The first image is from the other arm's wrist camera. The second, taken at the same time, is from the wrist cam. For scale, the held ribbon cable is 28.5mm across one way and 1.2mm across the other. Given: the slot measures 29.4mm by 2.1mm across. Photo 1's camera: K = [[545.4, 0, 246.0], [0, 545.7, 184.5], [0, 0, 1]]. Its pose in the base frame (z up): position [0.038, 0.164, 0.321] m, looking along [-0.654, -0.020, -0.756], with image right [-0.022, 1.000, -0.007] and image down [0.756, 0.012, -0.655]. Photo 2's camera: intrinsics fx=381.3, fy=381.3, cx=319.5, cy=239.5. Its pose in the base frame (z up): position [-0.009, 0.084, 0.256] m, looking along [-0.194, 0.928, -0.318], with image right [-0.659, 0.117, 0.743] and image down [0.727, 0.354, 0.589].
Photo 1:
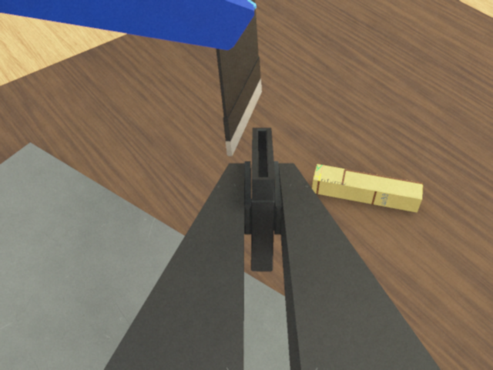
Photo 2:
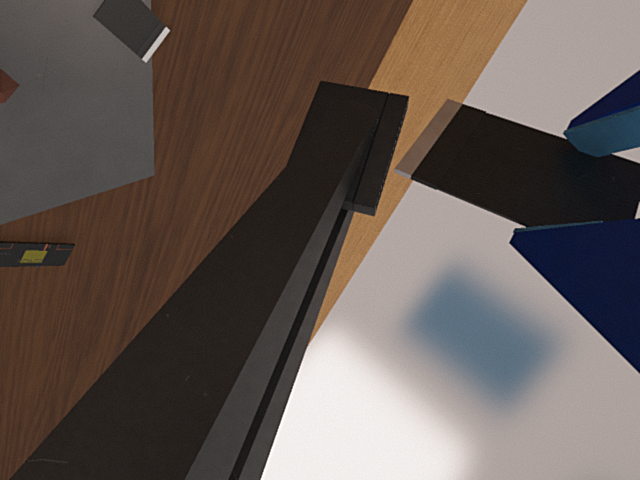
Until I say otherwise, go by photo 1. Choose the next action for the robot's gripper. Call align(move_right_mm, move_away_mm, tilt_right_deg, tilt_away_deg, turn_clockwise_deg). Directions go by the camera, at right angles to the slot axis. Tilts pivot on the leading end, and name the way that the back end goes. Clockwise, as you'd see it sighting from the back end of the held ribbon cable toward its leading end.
align(4.1, -4.8, 4, 14, -14)

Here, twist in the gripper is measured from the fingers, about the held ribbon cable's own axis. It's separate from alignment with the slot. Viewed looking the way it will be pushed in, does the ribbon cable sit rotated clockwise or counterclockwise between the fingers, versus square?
clockwise

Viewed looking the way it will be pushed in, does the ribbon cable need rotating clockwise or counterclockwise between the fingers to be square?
counterclockwise
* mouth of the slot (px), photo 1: [262, 150]
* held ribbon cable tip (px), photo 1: [245, 121]
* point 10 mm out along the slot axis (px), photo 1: [263, 110]
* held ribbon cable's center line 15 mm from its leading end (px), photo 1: [241, 65]
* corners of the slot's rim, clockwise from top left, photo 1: [258, 129], [265, 129], [268, 176], [258, 176]
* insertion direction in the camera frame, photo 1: [0.00, 0.90, 0.44]
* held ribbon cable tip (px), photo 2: [422, 133]
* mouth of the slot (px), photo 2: [392, 154]
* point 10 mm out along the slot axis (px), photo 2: [433, 163]
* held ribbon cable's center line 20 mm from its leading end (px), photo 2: [506, 164]
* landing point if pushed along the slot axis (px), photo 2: [398, 128]
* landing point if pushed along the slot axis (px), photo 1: [245, 143]

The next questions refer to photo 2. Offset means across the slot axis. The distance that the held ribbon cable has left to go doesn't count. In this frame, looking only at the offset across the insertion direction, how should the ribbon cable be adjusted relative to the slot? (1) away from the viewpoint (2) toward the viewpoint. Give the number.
1

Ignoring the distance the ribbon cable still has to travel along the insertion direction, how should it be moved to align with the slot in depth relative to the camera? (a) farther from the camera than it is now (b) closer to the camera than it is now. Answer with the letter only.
a
